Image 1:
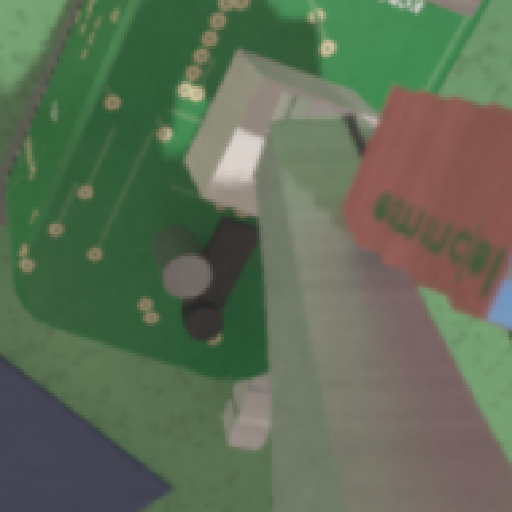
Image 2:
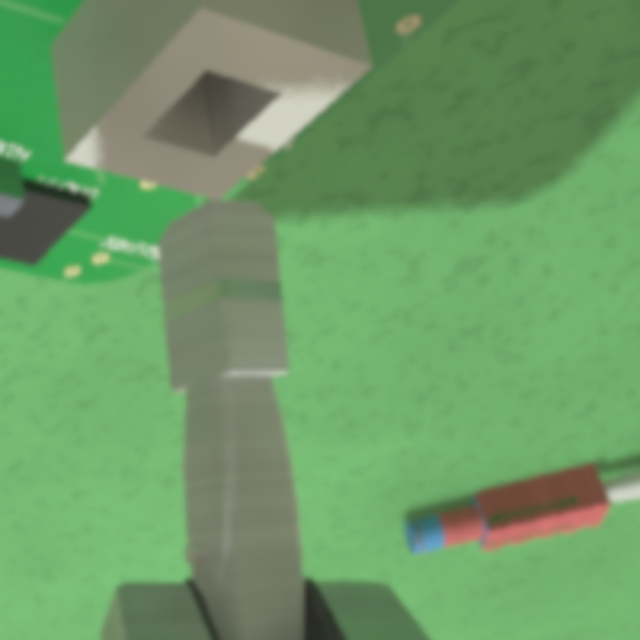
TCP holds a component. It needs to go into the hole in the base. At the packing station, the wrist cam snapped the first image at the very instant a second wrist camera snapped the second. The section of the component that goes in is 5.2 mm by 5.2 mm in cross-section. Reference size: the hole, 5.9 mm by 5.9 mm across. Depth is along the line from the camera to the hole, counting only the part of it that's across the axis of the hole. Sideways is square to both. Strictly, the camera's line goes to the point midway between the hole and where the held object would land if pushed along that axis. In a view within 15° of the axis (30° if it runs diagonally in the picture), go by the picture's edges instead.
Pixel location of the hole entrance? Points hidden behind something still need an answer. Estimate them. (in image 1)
(294, 160)
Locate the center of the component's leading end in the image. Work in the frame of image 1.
(295, 127)
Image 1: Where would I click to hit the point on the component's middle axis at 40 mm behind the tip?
(485, 203)
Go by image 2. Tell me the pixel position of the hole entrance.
(210, 115)
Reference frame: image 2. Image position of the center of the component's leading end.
(213, 212)
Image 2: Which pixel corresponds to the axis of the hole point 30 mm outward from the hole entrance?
(289, 565)
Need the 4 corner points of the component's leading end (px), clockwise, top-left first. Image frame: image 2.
(169, 222), (211, 198), (257, 202), (214, 226)
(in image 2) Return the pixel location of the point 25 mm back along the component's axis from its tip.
(248, 585)
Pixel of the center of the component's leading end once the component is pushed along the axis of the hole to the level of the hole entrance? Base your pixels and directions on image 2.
(205, 166)
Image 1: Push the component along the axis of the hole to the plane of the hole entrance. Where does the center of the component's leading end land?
(284, 113)
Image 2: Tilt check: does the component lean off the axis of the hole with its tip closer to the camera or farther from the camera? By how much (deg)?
Closer, 15°
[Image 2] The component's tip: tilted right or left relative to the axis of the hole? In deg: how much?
Right, 4°
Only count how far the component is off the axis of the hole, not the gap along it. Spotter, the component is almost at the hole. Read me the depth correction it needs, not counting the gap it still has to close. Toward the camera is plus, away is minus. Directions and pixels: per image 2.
+5 mm
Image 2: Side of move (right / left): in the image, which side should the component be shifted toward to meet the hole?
Right
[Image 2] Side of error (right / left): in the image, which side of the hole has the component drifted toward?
Left
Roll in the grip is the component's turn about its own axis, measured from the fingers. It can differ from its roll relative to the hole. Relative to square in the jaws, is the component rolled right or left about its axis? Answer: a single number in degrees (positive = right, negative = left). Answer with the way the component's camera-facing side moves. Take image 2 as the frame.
20
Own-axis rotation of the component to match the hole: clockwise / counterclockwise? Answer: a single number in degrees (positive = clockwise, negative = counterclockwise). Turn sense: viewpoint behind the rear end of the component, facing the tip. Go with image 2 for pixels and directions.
1
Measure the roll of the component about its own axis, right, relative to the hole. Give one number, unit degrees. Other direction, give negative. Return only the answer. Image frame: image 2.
-1
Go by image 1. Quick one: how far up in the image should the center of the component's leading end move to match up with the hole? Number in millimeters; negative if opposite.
-5
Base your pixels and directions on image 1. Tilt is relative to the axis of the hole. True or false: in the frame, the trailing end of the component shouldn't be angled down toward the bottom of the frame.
False
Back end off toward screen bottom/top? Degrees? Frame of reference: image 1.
Toward screen top, 15°
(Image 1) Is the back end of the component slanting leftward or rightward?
It slants leftward.
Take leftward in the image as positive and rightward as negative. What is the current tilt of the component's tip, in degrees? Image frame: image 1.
-3°
